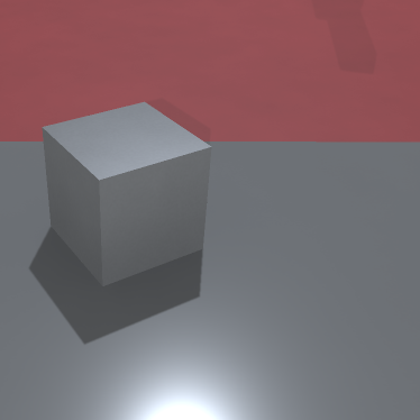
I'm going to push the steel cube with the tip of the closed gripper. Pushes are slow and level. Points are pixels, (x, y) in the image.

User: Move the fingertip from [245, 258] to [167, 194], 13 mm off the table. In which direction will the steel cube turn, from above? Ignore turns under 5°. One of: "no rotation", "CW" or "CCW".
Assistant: CCW

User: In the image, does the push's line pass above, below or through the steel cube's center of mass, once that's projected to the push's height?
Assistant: Above it

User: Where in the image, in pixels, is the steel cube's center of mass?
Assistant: [124, 189]

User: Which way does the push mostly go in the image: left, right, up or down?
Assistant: left
